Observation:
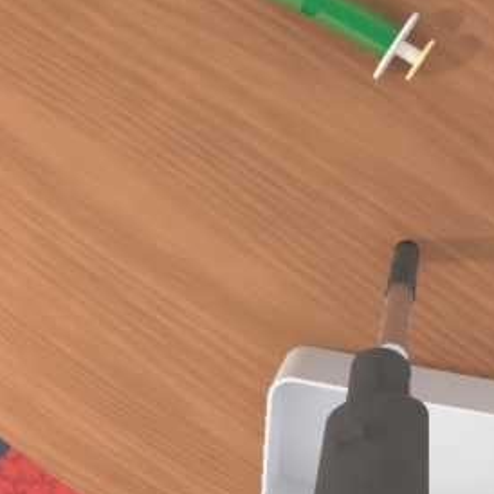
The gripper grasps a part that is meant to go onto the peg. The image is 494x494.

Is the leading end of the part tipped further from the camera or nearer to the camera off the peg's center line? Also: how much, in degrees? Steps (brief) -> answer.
If it were straight, the part would be seen about 28° from end-on
It's seen about 42° from end-on
Its back end leans 42 - 28 = 14° further from the camera, so its leading end points nearer to the camera
Answer: 14° nearer
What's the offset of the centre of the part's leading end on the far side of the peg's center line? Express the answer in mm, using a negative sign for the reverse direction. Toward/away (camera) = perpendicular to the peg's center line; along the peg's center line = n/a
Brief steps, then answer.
Leading end at (380, 369), peg at (390, 358)
Gap along the axis ≈ 24.8 mm
Pushed straight on, it lands at (386, 337)
Its miss has a component of 20.2 px nearer to the camera
Scale that way ≈ 2.53 px/mm
Offset = 20.2 / 2.53 = 8.0 mm
Answer: -8.0
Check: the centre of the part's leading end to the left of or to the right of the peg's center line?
Left
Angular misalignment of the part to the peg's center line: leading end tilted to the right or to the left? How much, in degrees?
3° left
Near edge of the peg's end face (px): (393, 343)
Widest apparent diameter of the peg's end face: 33 px
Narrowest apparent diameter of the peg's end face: 29 px
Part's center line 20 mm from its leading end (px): (376, 415)
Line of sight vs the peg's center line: 26°
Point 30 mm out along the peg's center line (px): (384, 400)
